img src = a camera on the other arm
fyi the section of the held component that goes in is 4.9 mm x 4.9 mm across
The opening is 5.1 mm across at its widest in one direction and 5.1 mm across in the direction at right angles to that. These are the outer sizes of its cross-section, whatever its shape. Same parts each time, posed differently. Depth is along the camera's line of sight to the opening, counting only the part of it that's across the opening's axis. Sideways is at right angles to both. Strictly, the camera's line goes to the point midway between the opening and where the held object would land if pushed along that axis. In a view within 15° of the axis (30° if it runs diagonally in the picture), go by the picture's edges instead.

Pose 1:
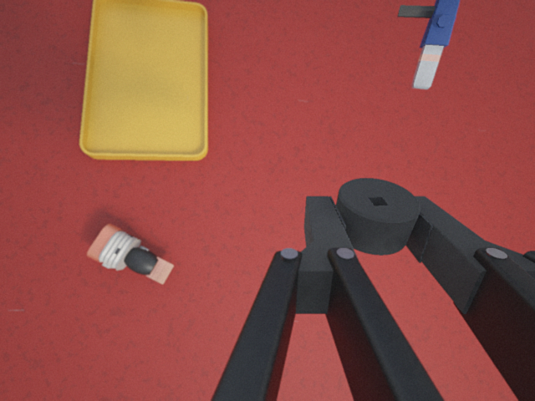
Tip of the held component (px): (419, 88)
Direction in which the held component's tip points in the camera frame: [-0.10, 0.91, 0.41]

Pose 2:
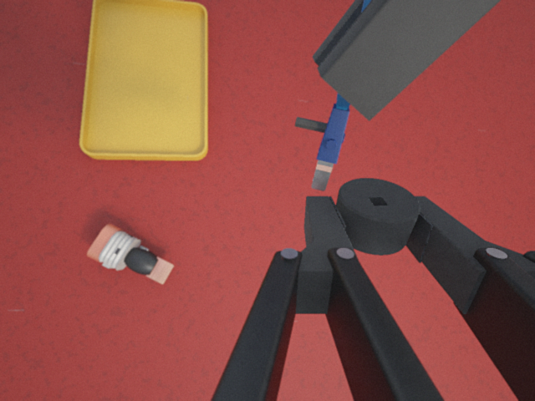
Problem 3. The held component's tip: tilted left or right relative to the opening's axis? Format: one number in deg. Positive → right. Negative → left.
-6
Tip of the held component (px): (318, 187)
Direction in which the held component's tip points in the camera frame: [-0.14, 0.82, 0.56]

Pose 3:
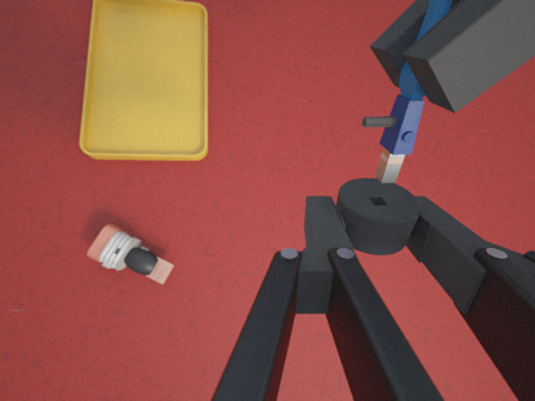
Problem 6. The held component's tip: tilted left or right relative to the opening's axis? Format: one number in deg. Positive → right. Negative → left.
0
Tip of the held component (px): (384, 180)
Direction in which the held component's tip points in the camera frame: [-0.02, 0.82, 0.58]

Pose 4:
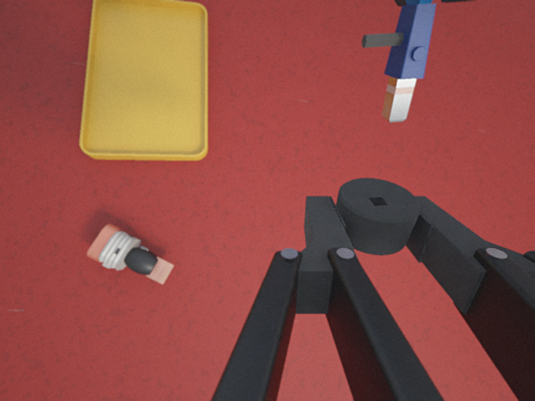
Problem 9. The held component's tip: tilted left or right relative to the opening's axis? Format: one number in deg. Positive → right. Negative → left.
3
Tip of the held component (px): (392, 119)
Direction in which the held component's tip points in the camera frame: [0.05, 0.82, 0.56]

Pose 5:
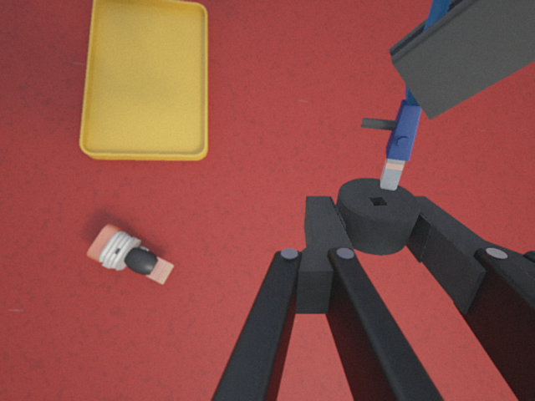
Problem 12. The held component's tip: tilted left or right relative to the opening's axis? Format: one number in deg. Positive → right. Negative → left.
1
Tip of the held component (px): (387, 186)
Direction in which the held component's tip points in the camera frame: [0.00, 0.83, 0.56]

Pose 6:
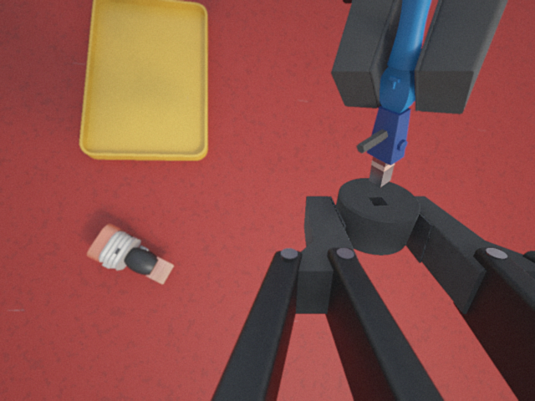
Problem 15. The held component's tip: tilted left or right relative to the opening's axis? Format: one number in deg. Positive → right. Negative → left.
3
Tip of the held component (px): (379, 182)
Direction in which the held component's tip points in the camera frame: [0.15, 0.68, 0.72]

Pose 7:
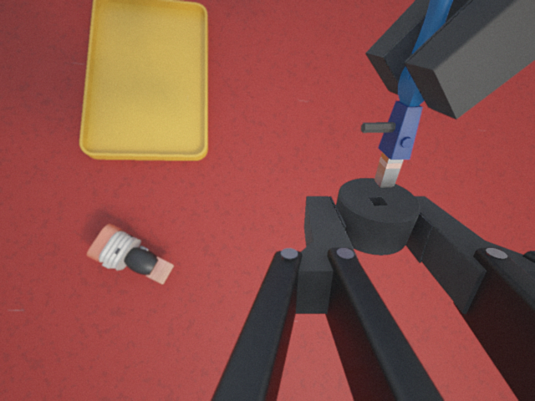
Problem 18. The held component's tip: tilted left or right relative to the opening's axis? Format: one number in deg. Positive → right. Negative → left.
0
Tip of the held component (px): (383, 184)
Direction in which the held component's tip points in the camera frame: [-0.02, 0.82, 0.58]

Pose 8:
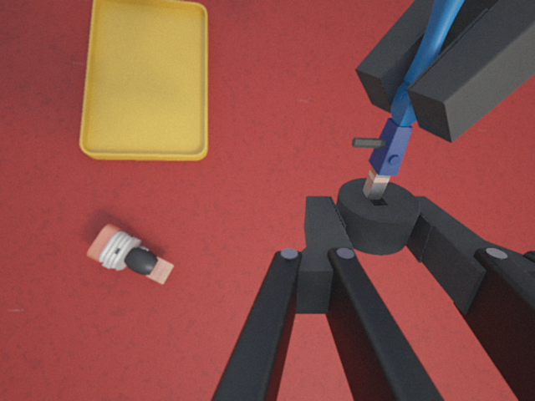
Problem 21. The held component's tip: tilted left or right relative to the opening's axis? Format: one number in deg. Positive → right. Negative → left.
-4
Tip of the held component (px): (370, 196)
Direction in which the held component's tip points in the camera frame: [-0.07, 0.78, 0.63]
